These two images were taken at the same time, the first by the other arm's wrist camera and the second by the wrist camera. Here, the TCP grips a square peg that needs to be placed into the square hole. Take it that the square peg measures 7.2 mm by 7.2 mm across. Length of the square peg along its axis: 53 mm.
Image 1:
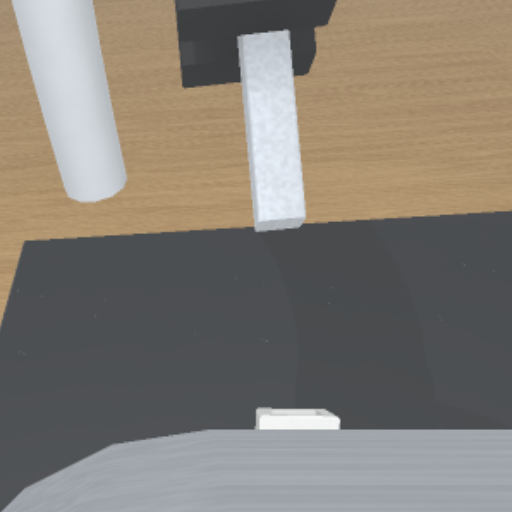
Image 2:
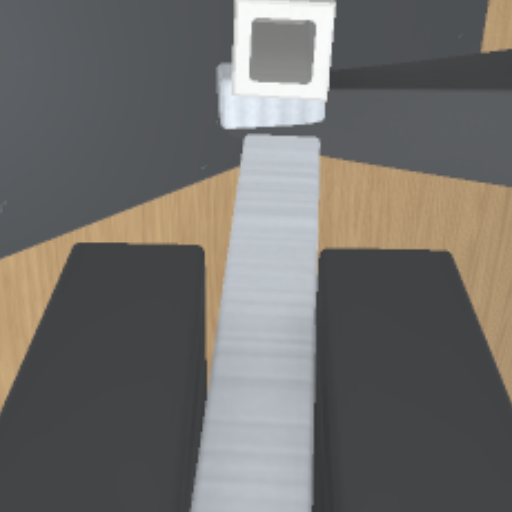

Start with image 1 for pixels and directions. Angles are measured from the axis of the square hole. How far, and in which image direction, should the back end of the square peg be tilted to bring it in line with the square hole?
5.9° to the right

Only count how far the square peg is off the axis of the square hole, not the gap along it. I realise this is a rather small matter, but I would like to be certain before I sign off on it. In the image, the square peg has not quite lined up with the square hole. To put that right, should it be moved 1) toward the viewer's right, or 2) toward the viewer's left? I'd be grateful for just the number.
1

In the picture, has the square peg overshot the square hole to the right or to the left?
It has overshot to the left.

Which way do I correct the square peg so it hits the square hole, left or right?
right

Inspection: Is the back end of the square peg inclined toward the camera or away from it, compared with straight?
The back end is inclined 1.5° away from the camera.
